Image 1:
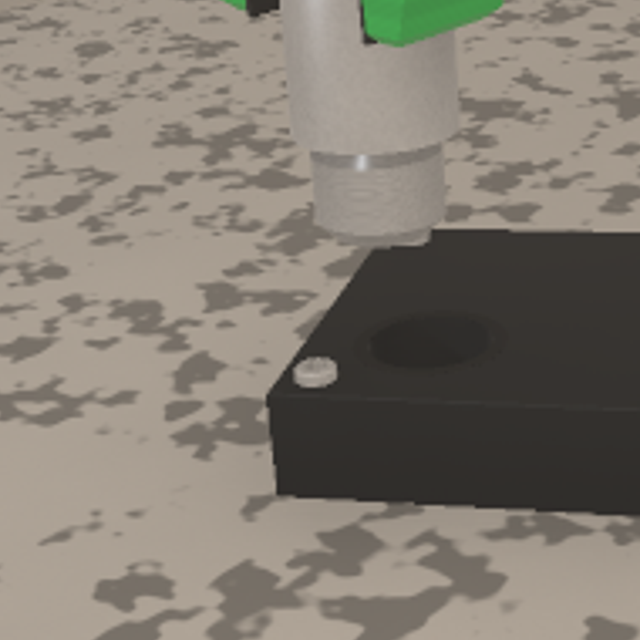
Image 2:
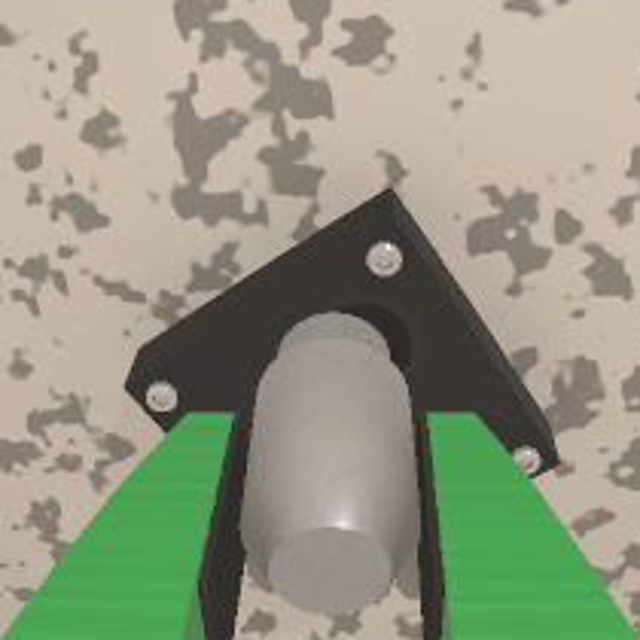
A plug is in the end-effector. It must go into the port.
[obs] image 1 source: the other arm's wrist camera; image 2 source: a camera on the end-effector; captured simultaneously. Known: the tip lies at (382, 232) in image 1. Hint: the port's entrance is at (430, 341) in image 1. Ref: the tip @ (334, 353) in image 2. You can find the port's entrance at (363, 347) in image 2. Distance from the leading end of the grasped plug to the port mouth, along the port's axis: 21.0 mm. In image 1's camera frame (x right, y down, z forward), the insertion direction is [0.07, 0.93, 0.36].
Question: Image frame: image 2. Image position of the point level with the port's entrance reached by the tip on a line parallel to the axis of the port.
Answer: (336, 294)
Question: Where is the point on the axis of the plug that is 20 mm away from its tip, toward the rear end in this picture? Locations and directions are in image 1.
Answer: (372, 85)
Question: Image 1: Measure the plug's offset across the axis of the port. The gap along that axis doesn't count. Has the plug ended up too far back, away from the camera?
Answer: No
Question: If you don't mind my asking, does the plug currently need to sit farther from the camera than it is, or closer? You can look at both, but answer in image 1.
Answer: farther
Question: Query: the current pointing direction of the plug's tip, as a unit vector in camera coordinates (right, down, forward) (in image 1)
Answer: [0.05, 0.94, 0.33]
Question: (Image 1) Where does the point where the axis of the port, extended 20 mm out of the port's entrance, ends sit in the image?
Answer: (419, 208)
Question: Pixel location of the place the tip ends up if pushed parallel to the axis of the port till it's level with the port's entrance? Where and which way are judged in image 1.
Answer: (395, 376)
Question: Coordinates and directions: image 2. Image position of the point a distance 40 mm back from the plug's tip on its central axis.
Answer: (330, 526)
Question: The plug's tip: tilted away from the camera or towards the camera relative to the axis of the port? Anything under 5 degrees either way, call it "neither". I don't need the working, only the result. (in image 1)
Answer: neither
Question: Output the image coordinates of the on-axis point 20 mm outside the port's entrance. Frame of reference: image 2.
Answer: (363, 407)
